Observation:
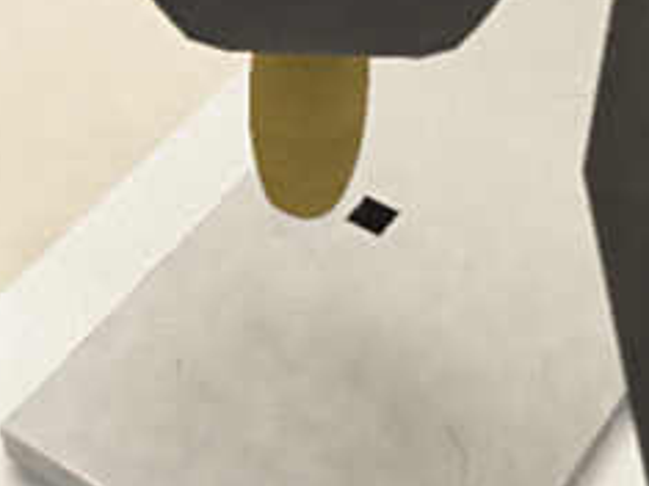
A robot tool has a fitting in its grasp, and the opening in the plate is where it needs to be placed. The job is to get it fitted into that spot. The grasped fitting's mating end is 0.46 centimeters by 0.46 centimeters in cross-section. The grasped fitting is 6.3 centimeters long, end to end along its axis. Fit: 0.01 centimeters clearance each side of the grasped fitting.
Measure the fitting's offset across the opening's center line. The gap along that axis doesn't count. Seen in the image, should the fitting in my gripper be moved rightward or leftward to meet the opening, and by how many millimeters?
Rightward, 7.8 mm
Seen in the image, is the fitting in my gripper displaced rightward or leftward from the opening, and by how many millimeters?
Leftward, 7.8 mm
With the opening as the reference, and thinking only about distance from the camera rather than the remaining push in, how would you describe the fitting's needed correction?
Further from the camera
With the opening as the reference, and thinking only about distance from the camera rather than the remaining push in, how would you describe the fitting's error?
Closer to the camera than the target
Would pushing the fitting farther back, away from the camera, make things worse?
No
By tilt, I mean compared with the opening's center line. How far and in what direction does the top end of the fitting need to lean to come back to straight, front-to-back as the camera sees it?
2° toward the camera
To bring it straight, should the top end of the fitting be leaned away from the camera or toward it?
Lean it 2 degrees toward the camera.
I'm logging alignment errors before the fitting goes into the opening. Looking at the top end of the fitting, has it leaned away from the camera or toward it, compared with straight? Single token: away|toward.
away
